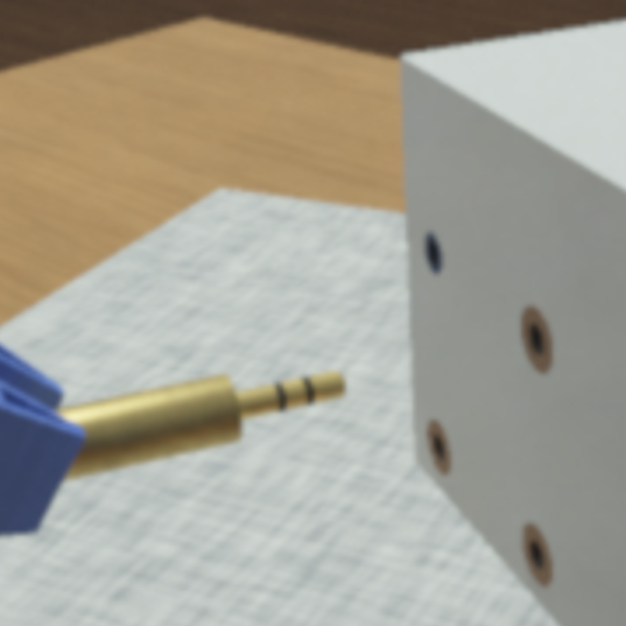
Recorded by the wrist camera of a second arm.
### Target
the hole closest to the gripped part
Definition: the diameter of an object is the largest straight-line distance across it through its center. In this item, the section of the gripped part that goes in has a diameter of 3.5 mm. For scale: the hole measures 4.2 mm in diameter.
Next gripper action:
It's lined up and straight, so guide it straight in.

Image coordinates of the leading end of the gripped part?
(343, 383)

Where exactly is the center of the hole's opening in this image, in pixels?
(536, 339)

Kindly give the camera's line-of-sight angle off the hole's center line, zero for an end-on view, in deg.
65°

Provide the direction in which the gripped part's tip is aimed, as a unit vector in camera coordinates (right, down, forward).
[0.93, -0.18, 0.31]

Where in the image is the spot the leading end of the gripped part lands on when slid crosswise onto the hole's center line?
(342, 381)

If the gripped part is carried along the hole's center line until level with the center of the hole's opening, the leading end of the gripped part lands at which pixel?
(536, 340)

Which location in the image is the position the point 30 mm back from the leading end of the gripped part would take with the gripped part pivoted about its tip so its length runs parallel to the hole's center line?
(98, 436)
